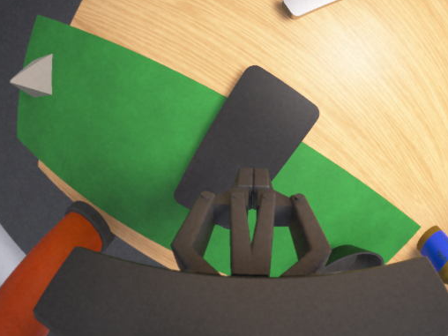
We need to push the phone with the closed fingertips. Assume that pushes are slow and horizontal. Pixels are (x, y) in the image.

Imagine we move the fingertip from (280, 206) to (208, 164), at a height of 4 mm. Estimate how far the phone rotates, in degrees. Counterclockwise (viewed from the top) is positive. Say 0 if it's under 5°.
-39

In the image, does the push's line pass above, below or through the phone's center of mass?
Below it

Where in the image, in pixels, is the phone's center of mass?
(239, 157)

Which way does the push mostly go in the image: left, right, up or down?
left
